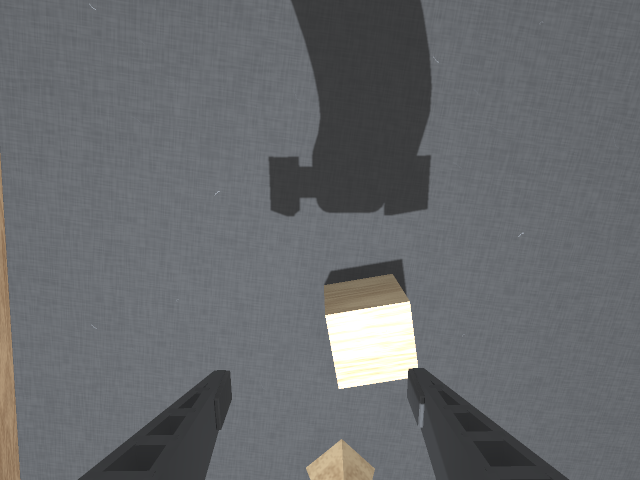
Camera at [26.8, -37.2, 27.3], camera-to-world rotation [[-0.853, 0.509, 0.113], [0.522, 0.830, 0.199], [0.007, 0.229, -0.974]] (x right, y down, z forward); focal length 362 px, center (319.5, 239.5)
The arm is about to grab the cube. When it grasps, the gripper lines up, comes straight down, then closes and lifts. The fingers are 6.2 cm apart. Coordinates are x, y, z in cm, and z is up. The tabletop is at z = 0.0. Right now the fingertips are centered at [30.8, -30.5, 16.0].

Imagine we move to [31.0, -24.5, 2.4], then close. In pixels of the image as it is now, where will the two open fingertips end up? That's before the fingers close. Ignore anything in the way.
[316, 333] and [398, 332]

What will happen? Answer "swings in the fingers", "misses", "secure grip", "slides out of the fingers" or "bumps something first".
bumps something first

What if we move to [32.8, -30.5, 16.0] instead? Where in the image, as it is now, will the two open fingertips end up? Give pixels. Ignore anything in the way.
[184, 410] and [357, 408]

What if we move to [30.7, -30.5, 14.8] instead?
[242, 362] and [403, 361]
